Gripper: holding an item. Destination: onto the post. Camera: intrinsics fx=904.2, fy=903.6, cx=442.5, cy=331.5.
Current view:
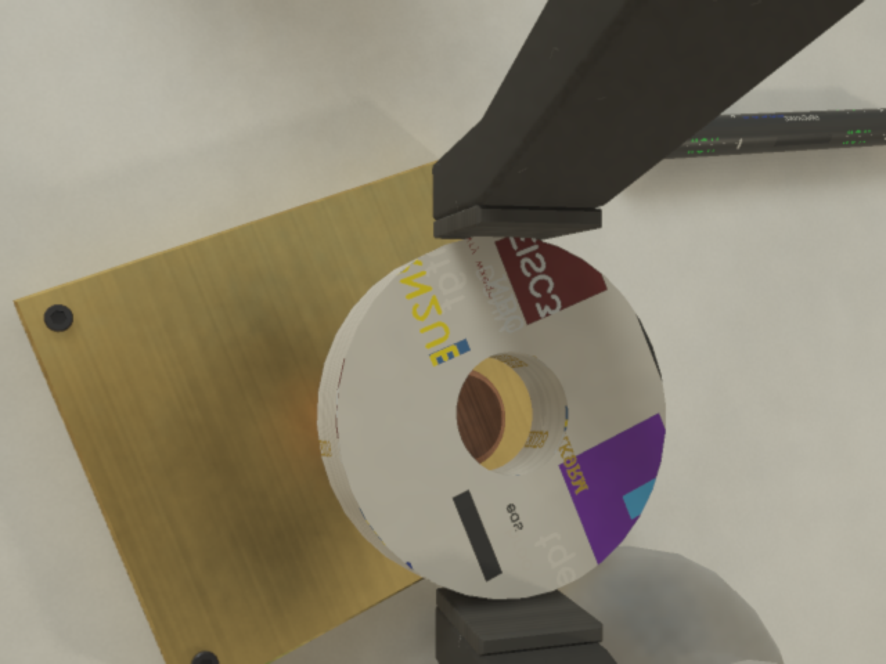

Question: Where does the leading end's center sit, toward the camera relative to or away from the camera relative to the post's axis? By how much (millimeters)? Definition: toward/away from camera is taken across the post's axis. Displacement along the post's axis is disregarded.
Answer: toward, 0.7 mm
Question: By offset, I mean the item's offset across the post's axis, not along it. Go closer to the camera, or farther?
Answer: Farther.
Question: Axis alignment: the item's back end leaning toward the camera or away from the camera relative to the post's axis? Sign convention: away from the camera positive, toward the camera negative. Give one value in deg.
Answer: -1
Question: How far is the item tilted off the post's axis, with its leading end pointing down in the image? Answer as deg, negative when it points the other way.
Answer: -2
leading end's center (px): (481, 413)
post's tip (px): (463, 417)
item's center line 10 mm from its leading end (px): (511, 413)
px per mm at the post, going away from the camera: 6.0
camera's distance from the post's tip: 13.8 cm
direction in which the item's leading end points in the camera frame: [-0.36, 0.09, 0.93]
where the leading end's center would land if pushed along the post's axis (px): (458, 416)
